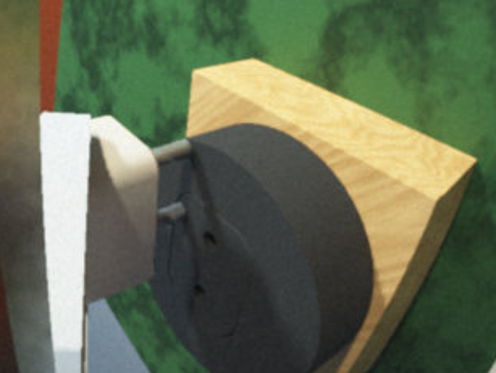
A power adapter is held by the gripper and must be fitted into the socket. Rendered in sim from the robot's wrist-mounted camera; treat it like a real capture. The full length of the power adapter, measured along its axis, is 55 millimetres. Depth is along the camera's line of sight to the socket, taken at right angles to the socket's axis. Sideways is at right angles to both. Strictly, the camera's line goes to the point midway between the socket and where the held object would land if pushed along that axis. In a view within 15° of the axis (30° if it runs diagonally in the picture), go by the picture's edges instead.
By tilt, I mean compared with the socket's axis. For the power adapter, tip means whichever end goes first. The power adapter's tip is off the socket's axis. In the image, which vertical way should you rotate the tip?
Down
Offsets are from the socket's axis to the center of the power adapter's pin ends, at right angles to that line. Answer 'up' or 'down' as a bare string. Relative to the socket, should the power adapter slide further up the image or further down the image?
down
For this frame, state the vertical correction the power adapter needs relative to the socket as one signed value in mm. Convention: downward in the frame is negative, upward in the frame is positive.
-23 mm
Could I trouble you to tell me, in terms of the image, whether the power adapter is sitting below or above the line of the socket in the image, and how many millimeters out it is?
Above, 23 mm
